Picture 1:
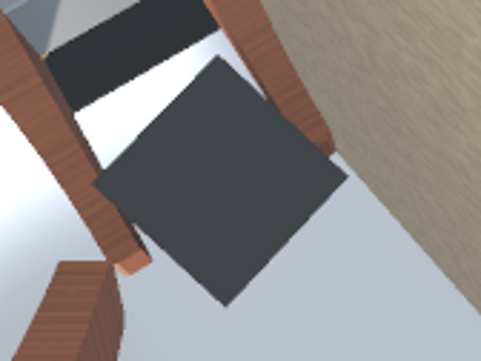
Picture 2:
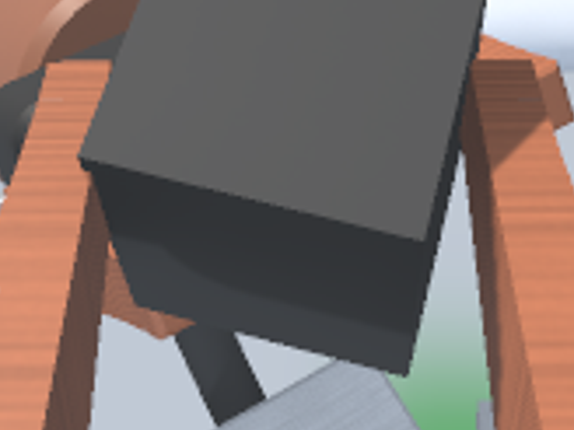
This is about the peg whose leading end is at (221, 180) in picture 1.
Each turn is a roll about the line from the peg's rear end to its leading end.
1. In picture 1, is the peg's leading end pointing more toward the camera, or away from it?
toward
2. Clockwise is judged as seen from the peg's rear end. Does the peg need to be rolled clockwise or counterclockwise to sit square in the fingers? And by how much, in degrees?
counterclockwise, 16°
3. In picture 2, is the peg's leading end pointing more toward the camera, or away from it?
away
